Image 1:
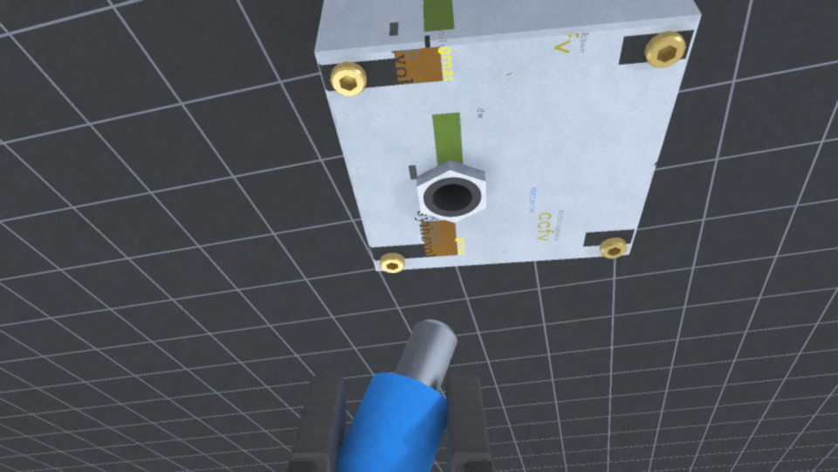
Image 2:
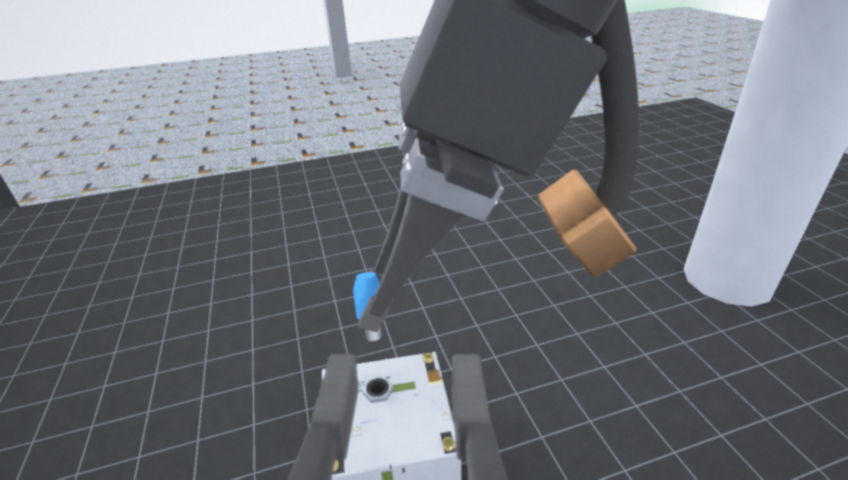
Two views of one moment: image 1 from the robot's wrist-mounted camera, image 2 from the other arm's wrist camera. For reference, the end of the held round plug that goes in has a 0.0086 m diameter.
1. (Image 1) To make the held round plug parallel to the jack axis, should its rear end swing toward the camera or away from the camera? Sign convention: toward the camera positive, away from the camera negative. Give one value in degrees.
1
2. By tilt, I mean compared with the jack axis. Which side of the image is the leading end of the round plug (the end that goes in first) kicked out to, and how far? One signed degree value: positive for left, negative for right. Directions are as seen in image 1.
-21°
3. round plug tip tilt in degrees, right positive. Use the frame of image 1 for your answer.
21
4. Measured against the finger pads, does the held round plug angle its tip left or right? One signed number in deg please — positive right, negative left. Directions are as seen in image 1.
21
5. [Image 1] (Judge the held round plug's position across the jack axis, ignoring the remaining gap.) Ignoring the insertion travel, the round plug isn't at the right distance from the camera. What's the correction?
Move it farther from the camera.
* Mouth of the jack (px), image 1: [452, 197]
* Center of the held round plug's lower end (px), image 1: [438, 328]
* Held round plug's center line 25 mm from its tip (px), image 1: [387, 455]
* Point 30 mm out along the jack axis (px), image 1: [458, 309]
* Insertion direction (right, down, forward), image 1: [-0.01, -0.78, 0.63]
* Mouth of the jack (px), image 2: [377, 387]
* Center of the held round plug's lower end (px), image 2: [374, 338]
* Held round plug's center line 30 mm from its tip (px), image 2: [367, 286]
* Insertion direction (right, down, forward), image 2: [0.04, 0.83, 0.56]
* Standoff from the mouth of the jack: 35.0 mm
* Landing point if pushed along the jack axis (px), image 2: [380, 381]
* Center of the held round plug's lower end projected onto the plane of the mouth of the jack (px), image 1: [434, 193]
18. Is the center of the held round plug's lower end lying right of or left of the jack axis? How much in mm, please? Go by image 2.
Right, 2.0 mm
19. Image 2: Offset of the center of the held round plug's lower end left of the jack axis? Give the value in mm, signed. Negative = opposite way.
-2.0
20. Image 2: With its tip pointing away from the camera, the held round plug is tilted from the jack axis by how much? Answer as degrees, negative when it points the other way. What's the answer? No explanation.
-21
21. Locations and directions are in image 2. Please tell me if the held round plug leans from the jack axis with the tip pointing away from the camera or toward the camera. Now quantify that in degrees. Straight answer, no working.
Toward, 21 deg
